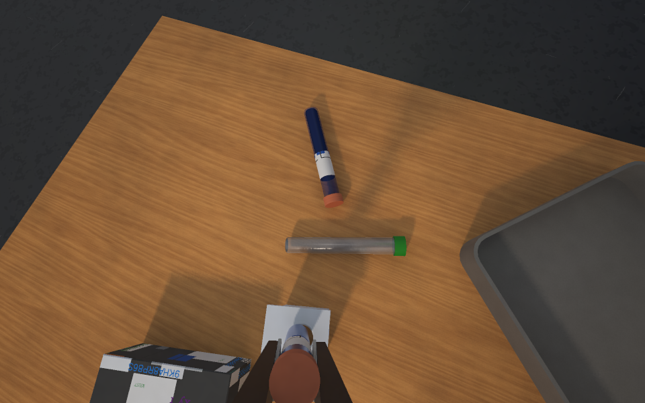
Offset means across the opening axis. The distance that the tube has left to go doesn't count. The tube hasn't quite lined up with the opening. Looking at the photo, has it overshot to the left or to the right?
It has overshot to the left.

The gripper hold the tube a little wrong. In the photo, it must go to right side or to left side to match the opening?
Right side

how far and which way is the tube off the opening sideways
1.7 mm left

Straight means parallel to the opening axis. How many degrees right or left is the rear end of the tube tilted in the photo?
10° right.

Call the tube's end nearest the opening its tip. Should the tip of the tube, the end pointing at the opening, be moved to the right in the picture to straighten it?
Yes

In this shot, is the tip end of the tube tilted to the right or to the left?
It's tilted to the left.

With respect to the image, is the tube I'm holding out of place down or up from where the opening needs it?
up

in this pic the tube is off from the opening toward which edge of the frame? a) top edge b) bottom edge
a

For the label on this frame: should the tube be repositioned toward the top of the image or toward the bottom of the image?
Bottom
